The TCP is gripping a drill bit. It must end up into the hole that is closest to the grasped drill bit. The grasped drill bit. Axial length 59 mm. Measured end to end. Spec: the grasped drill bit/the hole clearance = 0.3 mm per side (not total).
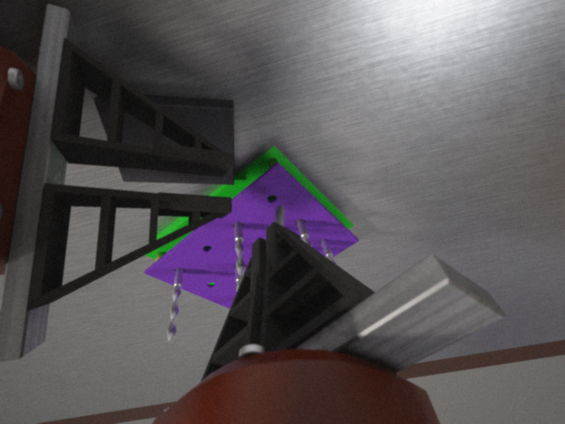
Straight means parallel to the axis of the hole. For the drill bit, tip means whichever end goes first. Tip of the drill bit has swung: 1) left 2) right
2
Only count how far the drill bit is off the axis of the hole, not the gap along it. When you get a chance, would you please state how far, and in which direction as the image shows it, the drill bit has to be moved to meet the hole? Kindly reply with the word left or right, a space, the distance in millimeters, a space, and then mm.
left 3.0 mm
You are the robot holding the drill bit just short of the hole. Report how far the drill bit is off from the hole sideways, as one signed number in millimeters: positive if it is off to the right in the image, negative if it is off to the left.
+3.0 mm
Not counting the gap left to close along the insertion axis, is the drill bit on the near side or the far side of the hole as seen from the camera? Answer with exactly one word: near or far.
near
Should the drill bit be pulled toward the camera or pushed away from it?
pushed
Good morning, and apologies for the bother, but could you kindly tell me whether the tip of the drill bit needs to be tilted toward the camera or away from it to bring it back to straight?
Toward
